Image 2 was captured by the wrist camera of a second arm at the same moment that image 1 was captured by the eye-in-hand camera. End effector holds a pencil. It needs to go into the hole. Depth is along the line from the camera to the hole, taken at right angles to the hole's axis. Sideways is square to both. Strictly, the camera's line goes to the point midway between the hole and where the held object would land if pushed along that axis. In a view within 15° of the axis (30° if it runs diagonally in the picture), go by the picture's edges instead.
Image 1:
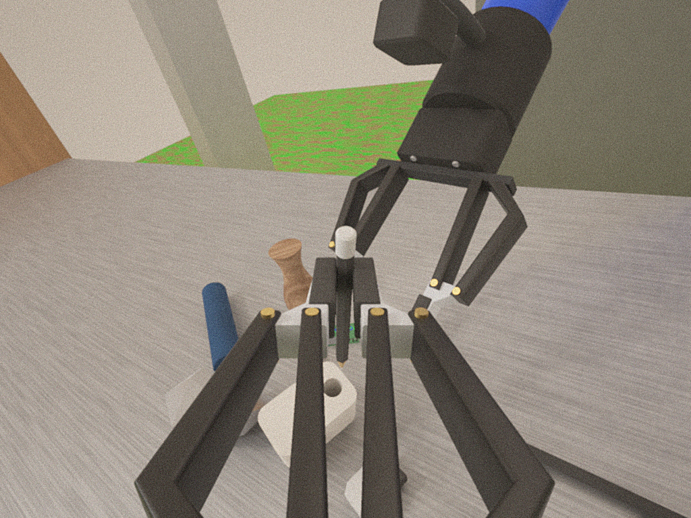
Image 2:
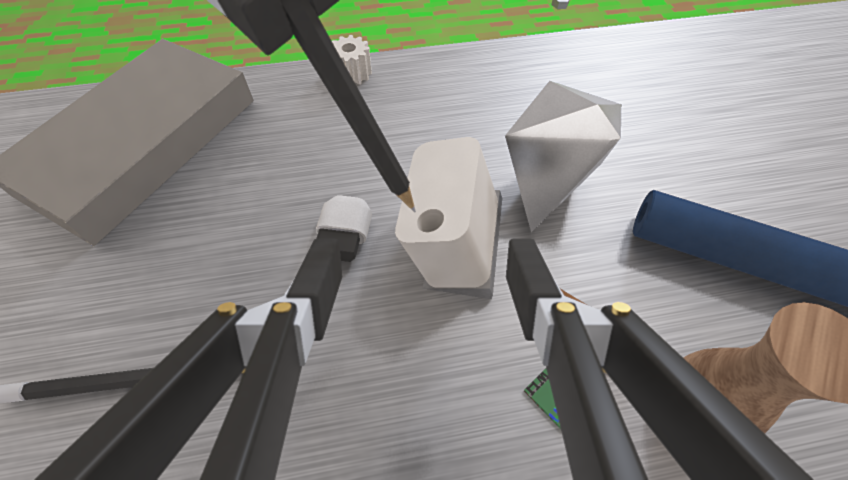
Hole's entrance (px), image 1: [332, 387]
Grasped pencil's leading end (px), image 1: [341, 369]
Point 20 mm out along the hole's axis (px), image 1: [331, 376]
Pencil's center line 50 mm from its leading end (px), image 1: [342, 330]
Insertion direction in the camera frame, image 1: [0.00, 0.62, 0.78]
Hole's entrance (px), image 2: [430, 220]
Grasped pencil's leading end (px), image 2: [415, 211]
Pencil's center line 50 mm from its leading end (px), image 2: [365, 128]
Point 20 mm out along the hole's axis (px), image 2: [415, 193]
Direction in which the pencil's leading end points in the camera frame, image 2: [0.31, 0.51, 0.80]
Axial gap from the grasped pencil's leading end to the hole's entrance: 18.2 mm
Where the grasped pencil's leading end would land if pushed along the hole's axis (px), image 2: [428, 235]
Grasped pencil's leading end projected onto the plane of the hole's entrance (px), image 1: [341, 379]

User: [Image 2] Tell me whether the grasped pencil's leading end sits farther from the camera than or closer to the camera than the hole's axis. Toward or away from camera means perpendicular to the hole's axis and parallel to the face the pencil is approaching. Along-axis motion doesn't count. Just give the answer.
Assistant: Closer

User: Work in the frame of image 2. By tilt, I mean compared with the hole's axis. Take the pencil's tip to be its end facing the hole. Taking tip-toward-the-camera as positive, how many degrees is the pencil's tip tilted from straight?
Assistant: -3 degrees

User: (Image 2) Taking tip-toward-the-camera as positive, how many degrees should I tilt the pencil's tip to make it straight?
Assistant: 3 degrees

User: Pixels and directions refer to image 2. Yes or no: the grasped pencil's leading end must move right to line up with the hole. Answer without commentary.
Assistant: Yes

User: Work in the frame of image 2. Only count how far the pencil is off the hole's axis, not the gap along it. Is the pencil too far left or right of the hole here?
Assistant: left

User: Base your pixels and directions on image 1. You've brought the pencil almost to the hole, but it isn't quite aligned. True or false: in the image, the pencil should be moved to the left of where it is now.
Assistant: True

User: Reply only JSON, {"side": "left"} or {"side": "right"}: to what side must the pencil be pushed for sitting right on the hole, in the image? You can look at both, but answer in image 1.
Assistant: {"side": "left"}
